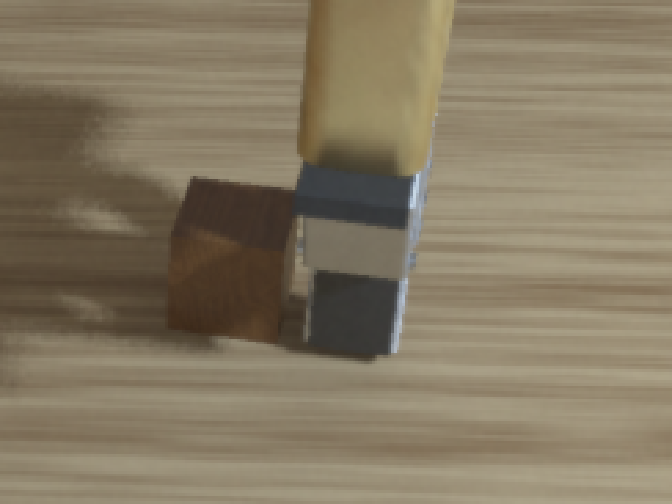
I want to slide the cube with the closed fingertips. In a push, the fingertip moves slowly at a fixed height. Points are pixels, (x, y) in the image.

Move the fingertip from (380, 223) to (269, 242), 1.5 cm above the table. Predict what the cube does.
It slides, and turns counterclockwise by about 25° (seen from above).
